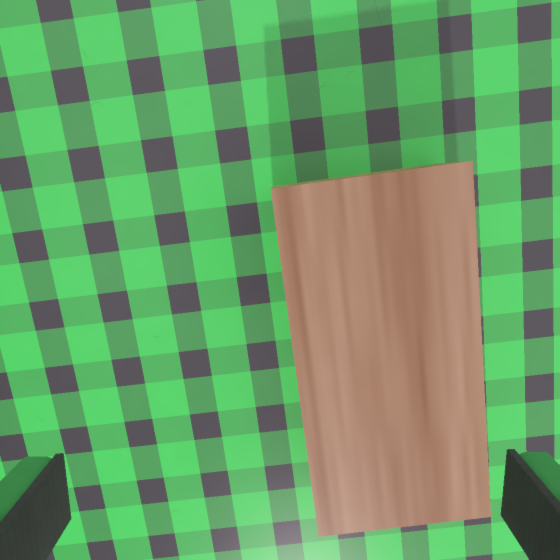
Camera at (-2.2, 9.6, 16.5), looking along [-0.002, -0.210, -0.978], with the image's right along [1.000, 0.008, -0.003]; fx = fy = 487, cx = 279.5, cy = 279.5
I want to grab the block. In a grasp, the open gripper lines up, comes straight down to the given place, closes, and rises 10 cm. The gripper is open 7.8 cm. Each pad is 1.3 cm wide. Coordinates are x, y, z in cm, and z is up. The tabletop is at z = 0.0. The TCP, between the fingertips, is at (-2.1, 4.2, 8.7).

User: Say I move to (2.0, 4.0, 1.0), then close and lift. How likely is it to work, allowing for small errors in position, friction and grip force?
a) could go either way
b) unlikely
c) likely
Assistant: a

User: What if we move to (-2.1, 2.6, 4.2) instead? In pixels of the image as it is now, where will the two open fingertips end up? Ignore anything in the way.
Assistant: (142, 434) and (424, 432)

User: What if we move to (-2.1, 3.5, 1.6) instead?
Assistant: (163, 368) and (403, 366)
